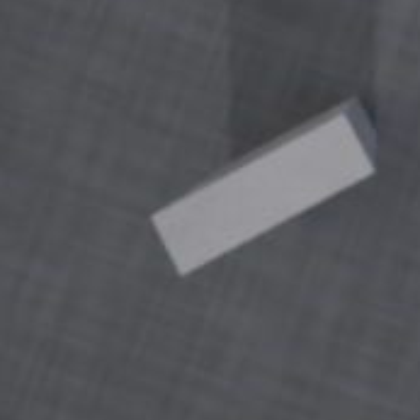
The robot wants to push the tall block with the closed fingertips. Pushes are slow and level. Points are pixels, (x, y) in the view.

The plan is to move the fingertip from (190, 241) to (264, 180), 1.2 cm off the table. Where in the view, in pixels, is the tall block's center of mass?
(287, 166)

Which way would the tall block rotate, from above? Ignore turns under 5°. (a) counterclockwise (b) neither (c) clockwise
b
